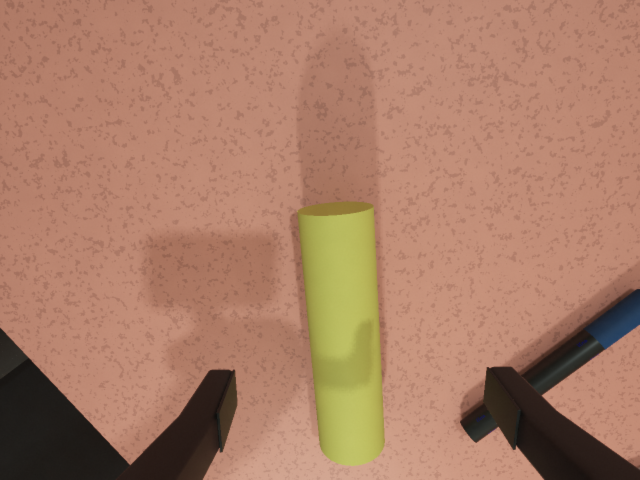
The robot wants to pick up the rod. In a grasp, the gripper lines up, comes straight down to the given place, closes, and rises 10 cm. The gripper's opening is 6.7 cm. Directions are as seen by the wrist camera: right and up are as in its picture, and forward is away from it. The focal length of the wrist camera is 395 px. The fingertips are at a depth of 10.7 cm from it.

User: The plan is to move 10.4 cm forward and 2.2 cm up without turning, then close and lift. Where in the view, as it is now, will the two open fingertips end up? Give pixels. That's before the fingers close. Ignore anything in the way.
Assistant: (277, 273) and (403, 272)

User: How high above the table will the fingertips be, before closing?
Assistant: 3.5 cm

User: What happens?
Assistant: It slips out of the fingers as they lift.

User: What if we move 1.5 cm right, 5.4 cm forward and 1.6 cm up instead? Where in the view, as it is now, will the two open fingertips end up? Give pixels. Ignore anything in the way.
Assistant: (300, 298) and (465, 296)

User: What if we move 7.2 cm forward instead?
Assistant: (270, 327) and (418, 325)

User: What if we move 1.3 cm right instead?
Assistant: (285, 385) and (533, 382)

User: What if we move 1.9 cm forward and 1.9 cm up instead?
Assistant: (249, 305) and (459, 303)

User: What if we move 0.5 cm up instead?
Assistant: (236, 369) and (484, 366)

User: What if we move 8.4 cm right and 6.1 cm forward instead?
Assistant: (465, 333) and (623, 331)

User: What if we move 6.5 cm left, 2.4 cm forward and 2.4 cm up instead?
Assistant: (55, 288) and (258, 285)

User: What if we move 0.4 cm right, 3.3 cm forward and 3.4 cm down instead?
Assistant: (266, 446) and (455, 444)
